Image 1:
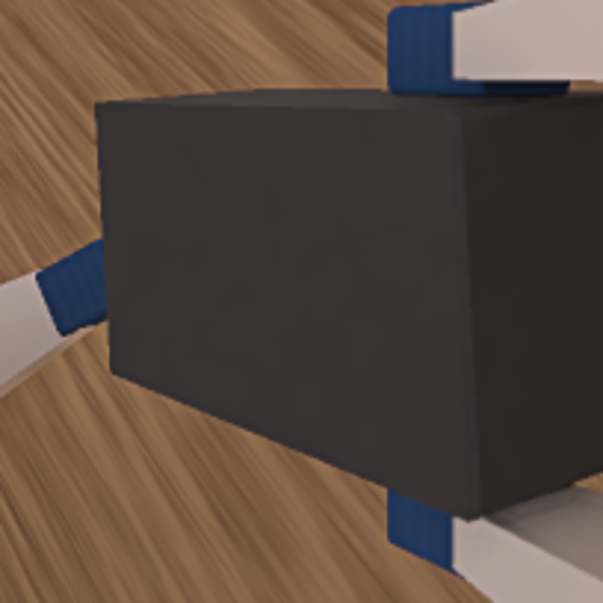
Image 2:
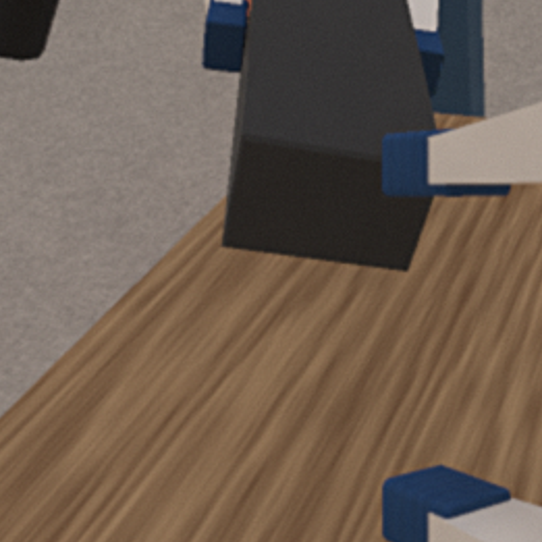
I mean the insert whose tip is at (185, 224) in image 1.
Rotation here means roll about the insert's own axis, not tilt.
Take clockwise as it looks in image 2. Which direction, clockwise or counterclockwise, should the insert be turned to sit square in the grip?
counterclockwise
